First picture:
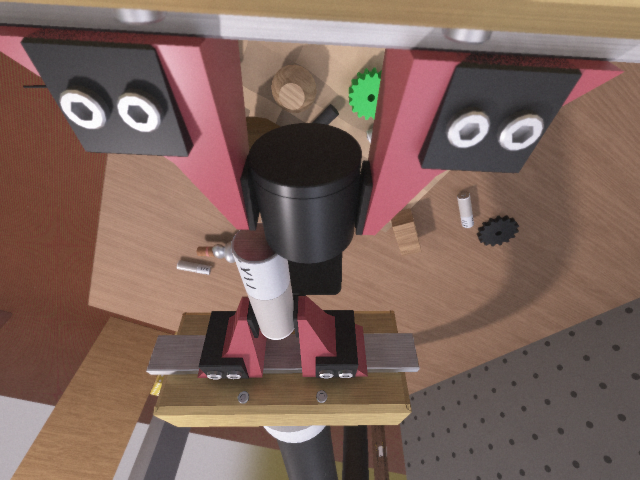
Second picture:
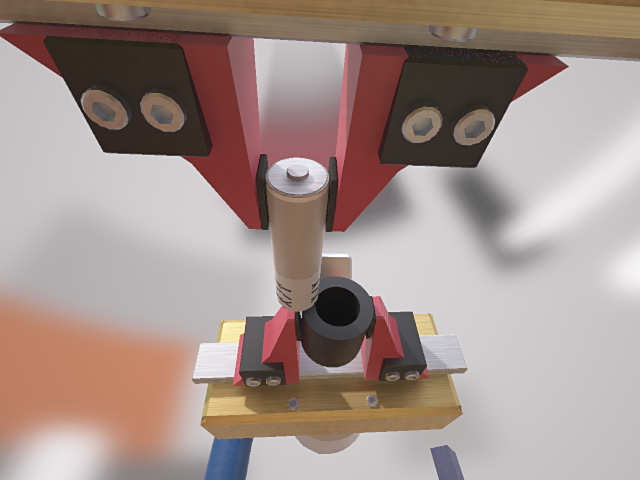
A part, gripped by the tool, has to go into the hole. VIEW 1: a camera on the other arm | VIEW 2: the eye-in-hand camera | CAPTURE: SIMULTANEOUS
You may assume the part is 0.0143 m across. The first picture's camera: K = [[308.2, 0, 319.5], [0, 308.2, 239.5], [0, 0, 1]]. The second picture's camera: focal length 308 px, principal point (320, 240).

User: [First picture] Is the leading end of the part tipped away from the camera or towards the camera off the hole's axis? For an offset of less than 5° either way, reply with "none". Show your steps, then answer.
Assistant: Leading end at (257, 241)
50 mm back along its center line: (277, 322)
If it were straight, that would be at (279, 325)
The difference has a component of 3.3 px away from the camera
At about 2.36 px/mm, that's 3.3 / 2.36 = 1.4 mm
Its back end leans asin(1.4 / 50) = 2° that way, so its leading end points towards the camera
Final answer: none
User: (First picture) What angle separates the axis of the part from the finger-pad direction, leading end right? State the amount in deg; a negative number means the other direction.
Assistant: 0
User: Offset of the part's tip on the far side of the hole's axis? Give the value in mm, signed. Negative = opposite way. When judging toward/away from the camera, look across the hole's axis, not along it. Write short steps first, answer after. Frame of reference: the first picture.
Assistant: Leading end at (257, 241), hole at (309, 227)
Gap along the axis ≈ 0.8 mm
Pushed straight in, it lands at (257, 239)
Its miss has a component of 4.0 px towards the camera
Scale that way ≈ 2.72 px/mm
Offset = 4.0 / 2.72 = 1.5 mm
Final answer: -1.5
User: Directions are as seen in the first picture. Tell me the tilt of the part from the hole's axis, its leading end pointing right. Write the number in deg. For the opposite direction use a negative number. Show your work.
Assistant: Leading end at (257, 241)
50 mm back along its center line: (277, 322)
If it were straight, that would be at (279, 325)
The difference has a component of 0.9 px left
At about 2.6 px/mm, that's 0.9 / 2.6 = 0.3 mm
Its back end leans asin(0.3 / 50) = 0° that way
Final answer: 0
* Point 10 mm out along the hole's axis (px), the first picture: (310, 250)
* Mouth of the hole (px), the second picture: (337, 305)
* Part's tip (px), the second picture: (297, 293)
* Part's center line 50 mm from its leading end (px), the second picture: (297, 175)
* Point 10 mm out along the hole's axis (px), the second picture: (341, 289)
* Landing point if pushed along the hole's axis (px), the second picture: (297, 294)
